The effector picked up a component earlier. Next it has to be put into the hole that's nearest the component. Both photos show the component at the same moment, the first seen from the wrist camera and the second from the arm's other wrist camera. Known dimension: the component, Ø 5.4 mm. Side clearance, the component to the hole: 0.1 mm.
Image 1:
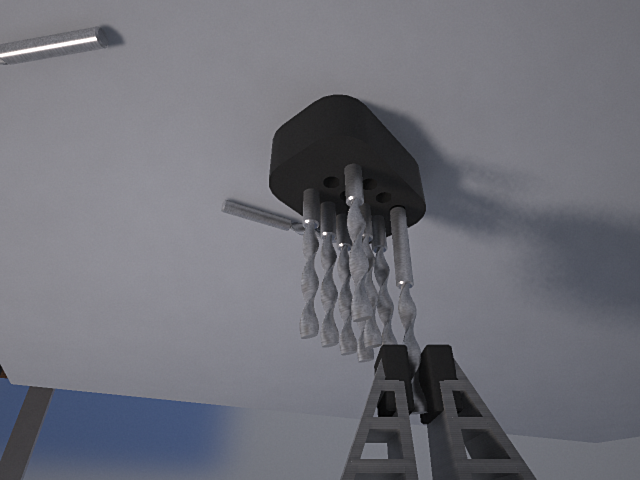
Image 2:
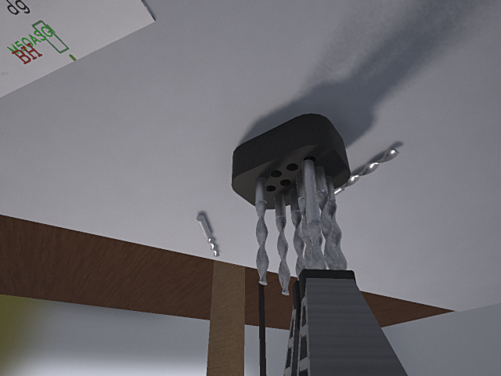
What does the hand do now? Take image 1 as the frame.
Shift the component 1.0 mm to the far side. Then push it straight in.
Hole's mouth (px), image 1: (397, 209)
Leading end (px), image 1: (397, 210)
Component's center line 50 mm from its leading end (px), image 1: (411, 347)
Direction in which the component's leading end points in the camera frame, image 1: [0.03, -0.82, 0.58]
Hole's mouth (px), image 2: (309, 160)
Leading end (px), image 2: (307, 162)
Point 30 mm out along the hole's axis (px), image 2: (317, 218)
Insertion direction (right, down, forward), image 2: [0.00, -0.82, 0.57]
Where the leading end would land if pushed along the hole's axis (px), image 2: (307, 160)
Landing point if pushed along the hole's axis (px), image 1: (397, 208)
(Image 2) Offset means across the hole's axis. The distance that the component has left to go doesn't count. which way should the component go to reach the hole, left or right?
right
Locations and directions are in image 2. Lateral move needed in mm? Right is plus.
1.0 mm
